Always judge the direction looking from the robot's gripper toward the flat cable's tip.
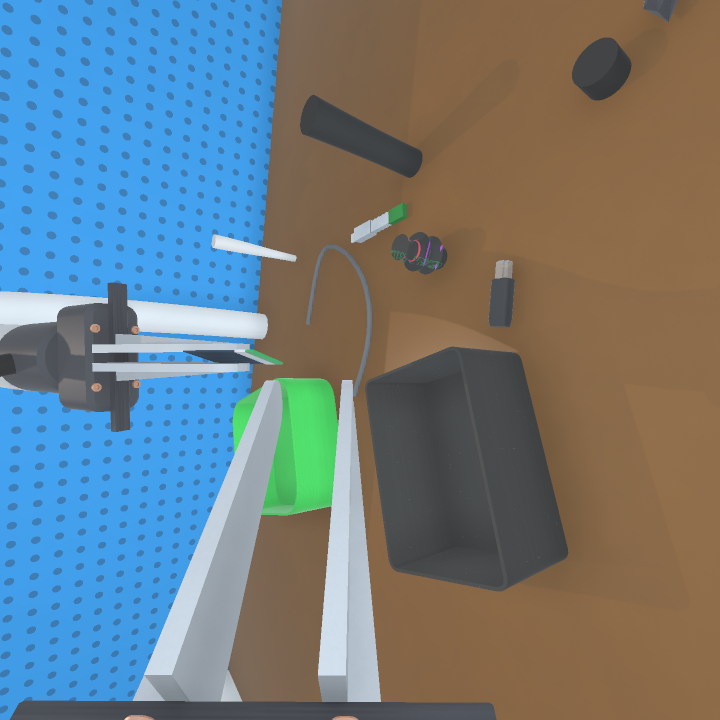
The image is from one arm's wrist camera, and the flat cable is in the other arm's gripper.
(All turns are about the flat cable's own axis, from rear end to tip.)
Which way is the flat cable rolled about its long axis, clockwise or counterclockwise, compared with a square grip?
counterclockwise
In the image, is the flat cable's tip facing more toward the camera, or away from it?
toward
